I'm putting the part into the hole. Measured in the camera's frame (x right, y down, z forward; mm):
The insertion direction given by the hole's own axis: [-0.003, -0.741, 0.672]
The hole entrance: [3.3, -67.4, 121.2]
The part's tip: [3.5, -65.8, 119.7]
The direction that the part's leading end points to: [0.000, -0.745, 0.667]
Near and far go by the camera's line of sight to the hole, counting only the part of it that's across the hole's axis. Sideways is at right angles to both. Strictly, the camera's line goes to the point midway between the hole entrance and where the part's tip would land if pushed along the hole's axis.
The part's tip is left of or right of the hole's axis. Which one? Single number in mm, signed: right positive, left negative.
0.2

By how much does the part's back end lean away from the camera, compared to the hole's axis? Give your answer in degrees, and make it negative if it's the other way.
0

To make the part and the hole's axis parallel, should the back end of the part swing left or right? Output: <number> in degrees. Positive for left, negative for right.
0

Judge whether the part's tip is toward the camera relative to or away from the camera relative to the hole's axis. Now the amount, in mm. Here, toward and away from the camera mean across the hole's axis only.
away, 0.1 mm
